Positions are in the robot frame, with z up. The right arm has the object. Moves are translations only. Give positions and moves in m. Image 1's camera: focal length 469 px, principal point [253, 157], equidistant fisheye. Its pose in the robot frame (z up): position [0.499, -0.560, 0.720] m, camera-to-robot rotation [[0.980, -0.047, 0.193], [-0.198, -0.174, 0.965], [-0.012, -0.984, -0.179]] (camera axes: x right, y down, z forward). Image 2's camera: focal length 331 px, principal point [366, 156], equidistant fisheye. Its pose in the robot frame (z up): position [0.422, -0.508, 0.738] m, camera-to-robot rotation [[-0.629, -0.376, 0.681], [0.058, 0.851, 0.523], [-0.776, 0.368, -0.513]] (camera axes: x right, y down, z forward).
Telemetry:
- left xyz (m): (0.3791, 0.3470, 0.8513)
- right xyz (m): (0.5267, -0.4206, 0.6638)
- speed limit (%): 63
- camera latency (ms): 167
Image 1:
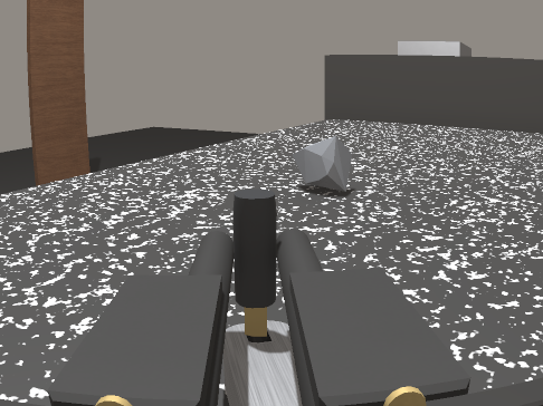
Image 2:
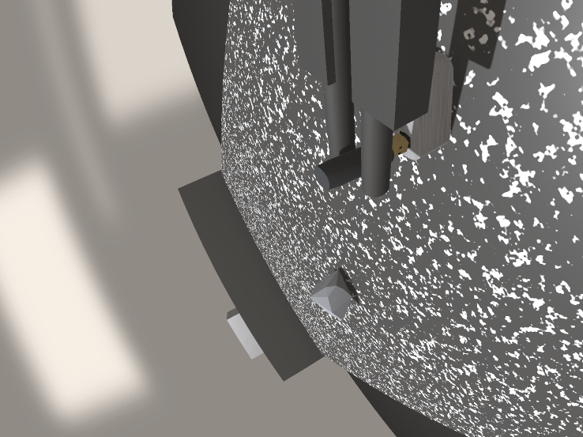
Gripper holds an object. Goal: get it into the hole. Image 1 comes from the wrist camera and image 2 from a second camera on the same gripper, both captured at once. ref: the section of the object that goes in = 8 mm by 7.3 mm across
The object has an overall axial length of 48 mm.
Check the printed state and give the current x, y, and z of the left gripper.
(0.3791, 0.3470, 0.8513)

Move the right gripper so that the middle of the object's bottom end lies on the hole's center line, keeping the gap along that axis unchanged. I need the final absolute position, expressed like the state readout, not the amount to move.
(0.5273, -0.4213, 0.6638)

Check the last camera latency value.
167 ms
